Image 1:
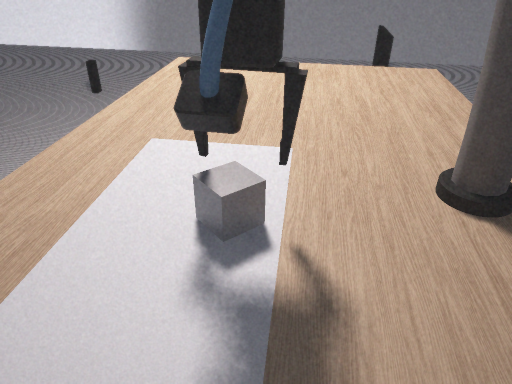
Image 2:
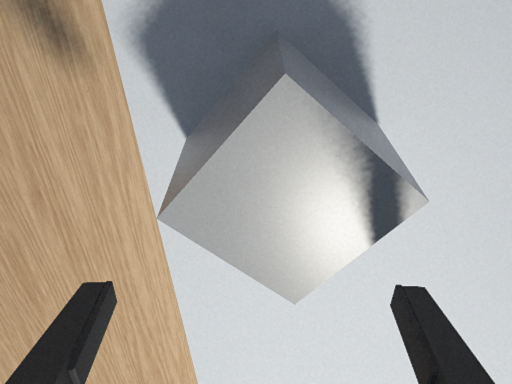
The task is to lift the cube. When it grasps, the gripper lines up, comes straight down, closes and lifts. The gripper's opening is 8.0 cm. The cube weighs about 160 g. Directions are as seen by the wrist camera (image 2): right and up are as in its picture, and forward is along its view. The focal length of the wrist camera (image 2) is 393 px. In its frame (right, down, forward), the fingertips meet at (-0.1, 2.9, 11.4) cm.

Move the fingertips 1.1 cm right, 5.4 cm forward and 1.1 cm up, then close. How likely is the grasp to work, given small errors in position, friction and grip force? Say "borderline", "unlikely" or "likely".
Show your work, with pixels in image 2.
Open fingertips: (186, 233) and (373, 236)
Their height above the table: 1.6 cm
Way in: clear.
The fingers overlap it by 3.9 cm from their tips.
They meet a corner or a slope.
That's too steep for friction to hold.
Answer: unlikely

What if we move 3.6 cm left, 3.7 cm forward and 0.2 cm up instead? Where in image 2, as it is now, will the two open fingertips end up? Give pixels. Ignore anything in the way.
(56, 260) and (265, 263)

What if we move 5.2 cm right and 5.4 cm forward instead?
(283, 258) and (470, 261)

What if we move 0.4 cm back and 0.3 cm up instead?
(110, 283) and (396, 287)

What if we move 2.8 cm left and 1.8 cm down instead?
(17, 351) and (294, 355)
